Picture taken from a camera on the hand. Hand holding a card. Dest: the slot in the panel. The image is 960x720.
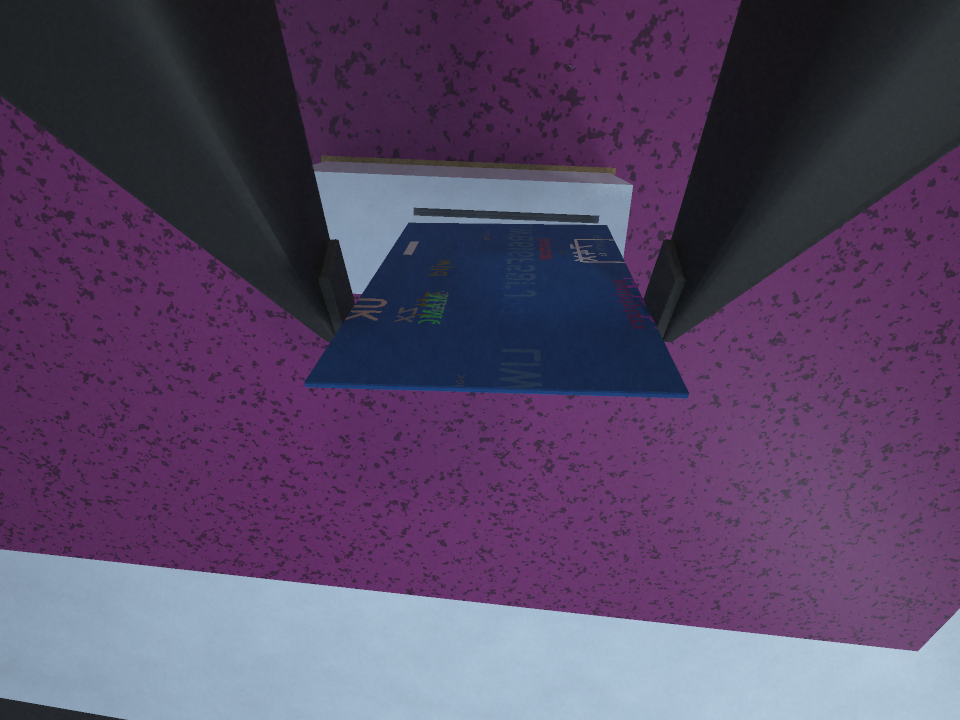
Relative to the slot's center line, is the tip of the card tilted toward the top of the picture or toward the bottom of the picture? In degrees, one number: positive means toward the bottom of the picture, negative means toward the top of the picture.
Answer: -5
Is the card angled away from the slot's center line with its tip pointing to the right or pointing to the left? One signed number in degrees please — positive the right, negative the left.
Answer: 2
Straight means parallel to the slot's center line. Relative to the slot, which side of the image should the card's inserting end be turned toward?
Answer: Left
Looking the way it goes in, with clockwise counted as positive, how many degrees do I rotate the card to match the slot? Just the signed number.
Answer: +2
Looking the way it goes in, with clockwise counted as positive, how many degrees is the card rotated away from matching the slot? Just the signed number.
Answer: -2
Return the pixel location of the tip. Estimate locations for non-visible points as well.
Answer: (506, 225)
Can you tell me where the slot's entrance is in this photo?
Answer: (505, 215)
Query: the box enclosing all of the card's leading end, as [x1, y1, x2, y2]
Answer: [413, 222, 601, 228]
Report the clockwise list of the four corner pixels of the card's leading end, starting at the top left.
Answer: (413, 222), (601, 224), (601, 228), (413, 225)
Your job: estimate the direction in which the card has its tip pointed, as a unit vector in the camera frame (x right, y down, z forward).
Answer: [0.06, -0.47, 0.88]
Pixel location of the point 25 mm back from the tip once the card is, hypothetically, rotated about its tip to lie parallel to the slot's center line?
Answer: (508, 244)
